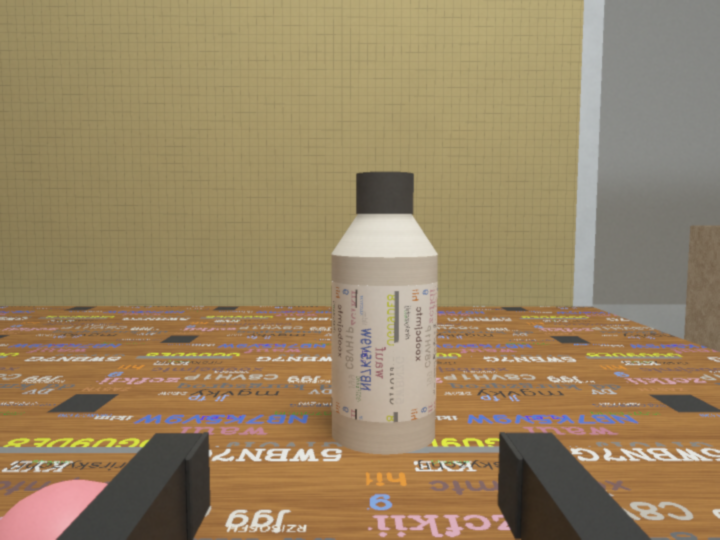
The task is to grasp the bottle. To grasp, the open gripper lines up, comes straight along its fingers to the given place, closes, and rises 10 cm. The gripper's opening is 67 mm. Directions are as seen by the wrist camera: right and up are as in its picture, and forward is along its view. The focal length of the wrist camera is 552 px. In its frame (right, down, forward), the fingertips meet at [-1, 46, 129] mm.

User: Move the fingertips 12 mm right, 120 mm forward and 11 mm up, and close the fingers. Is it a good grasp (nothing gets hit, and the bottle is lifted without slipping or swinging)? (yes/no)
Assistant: no

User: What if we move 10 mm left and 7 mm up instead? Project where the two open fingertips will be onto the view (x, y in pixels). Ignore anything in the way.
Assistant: [168, 436] and [457, 436]

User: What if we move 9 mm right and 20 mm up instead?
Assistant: [247, 380] and [535, 380]
